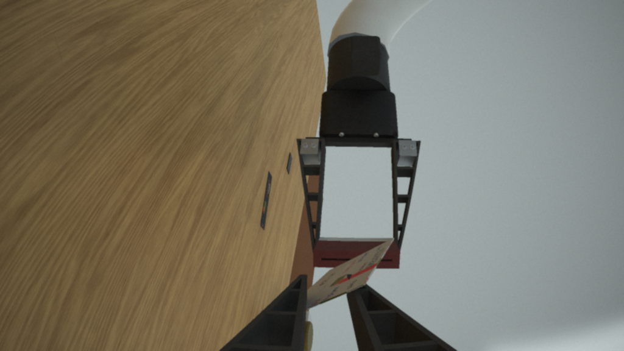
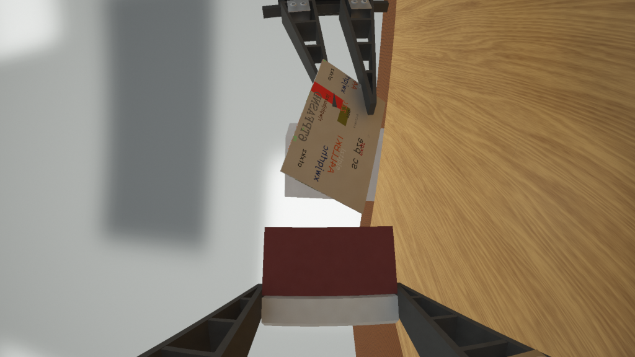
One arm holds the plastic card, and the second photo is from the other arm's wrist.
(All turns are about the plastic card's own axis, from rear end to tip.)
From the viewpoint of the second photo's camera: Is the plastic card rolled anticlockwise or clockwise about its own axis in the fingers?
Clockwise

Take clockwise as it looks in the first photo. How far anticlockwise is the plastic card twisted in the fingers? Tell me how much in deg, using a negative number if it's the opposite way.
32

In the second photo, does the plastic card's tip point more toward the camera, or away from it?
Toward
